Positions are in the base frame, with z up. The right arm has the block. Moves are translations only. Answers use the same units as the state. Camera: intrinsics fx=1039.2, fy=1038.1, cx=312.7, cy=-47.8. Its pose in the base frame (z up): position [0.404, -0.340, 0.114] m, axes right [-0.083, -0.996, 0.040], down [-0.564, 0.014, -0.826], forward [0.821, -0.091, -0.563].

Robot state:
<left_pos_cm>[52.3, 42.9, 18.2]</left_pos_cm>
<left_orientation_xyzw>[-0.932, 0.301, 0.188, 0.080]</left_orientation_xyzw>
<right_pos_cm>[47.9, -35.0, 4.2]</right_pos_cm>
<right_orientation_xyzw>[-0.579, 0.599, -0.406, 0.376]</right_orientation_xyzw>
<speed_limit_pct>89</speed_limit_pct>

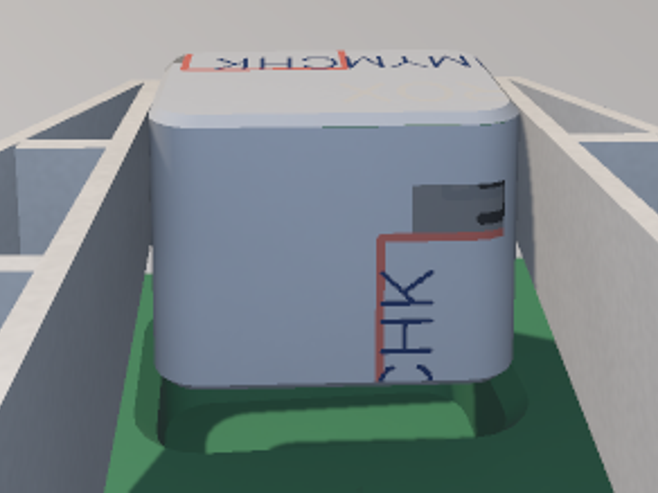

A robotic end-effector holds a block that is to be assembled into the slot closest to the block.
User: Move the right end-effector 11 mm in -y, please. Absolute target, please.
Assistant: [47.9, -36.1, 4.2]

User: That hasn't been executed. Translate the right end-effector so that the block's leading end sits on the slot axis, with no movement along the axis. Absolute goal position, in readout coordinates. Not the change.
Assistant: [48.2, -35.0, 4.0]
